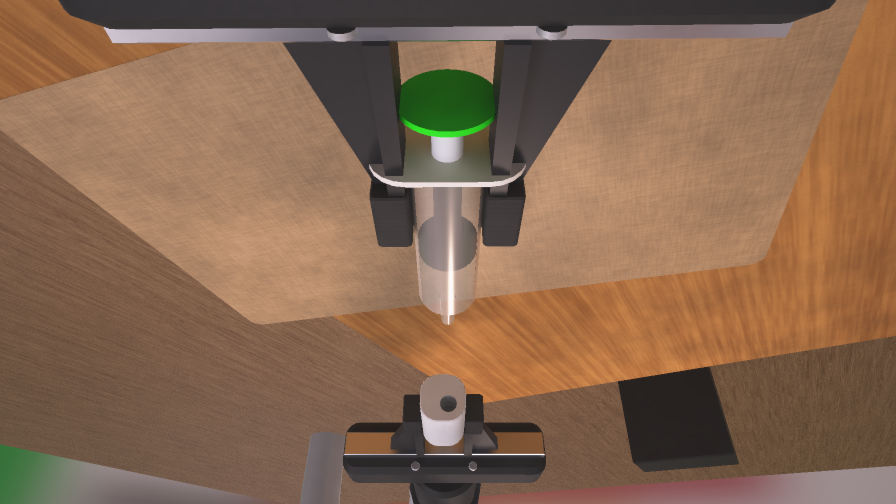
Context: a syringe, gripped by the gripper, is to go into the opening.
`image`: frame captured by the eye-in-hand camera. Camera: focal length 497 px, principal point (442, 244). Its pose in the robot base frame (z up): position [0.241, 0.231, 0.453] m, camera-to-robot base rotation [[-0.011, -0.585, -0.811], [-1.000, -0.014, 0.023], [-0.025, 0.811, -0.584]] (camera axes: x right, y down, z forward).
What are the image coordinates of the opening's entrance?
(448, 403)

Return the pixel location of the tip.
(447, 319)

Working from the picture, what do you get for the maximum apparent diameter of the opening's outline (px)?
17

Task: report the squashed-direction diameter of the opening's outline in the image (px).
17

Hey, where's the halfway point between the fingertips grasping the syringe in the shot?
(447, 226)

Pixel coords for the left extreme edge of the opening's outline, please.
(439, 403)

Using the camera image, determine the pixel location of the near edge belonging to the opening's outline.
(448, 411)

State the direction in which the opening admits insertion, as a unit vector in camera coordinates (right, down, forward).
[0.01, 0.62, 0.79]

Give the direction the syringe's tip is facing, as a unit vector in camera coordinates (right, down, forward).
[0.01, 0.63, 0.78]

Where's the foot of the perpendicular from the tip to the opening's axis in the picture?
(448, 332)

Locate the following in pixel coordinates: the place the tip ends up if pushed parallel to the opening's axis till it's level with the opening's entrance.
(448, 392)

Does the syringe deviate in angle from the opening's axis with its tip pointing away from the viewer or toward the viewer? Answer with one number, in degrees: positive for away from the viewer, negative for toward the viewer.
-1

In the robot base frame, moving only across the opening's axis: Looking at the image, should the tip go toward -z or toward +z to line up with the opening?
+z

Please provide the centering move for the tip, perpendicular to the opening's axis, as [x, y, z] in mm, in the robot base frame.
[0.2, -0.2, 5.3]

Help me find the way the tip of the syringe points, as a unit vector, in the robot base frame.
[-1.00, 0.00, 0.06]

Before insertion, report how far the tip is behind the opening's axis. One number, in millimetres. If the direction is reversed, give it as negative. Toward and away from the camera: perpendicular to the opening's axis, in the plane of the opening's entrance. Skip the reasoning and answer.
5.3

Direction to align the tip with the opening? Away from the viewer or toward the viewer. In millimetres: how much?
5.3 mm toward
